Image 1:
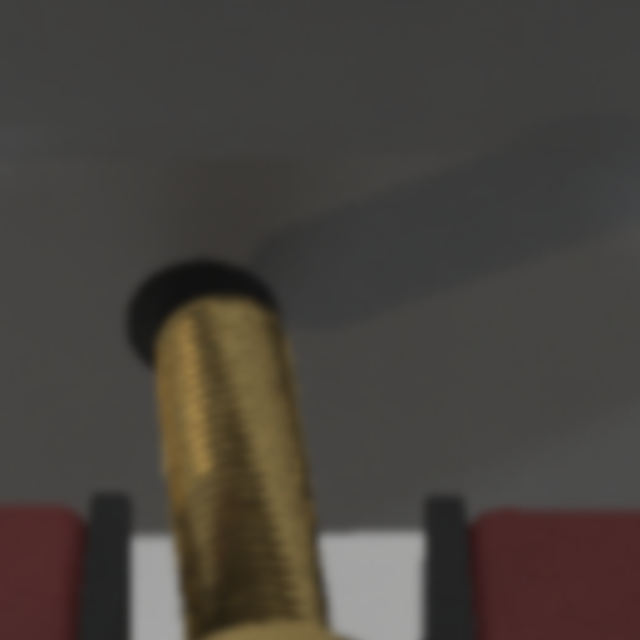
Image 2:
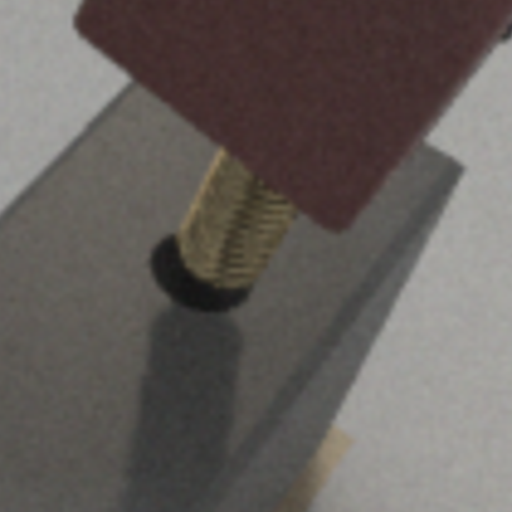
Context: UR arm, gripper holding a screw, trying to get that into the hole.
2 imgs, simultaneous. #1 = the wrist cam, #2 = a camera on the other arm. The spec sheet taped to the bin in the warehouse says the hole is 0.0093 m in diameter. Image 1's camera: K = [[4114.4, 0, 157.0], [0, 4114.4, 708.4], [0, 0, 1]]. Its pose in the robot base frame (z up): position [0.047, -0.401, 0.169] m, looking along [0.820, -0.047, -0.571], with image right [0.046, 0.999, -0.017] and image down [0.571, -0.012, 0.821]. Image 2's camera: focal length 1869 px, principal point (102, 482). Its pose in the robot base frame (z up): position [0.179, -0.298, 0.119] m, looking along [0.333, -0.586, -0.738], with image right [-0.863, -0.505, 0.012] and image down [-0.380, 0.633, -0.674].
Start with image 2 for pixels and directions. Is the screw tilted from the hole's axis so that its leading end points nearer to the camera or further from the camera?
further
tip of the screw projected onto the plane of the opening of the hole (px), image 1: (223, 306)
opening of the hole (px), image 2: (201, 271)
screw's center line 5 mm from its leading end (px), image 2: (240, 216)
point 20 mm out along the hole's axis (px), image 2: (267, 102)
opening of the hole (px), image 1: (203, 323)
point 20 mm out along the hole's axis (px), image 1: (196, 539)
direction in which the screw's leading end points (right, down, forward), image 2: [-0.25, 0.46, 0.85]
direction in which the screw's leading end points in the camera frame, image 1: [-0.05, -0.58, 0.81]

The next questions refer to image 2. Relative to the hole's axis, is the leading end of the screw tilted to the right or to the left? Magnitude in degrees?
left, 5°
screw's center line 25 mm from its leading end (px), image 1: (252, 595)
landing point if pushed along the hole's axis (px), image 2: (207, 286)
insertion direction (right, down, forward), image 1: [0.03, -0.67, 0.75]
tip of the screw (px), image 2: (221, 251)

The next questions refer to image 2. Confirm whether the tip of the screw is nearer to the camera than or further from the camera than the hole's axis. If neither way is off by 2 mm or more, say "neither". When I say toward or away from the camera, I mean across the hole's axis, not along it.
neither

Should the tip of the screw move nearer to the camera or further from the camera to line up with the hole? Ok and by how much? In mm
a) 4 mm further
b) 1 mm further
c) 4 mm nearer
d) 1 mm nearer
b
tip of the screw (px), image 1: (222, 353)
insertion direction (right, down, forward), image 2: [-0.21, 0.57, 0.80]
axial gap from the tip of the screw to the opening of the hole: 5 mm
